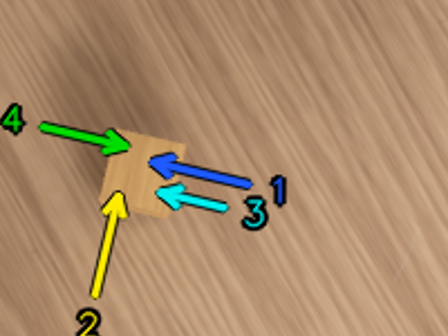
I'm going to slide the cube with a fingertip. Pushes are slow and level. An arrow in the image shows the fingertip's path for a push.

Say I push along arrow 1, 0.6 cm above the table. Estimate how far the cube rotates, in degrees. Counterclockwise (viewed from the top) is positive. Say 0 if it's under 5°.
33
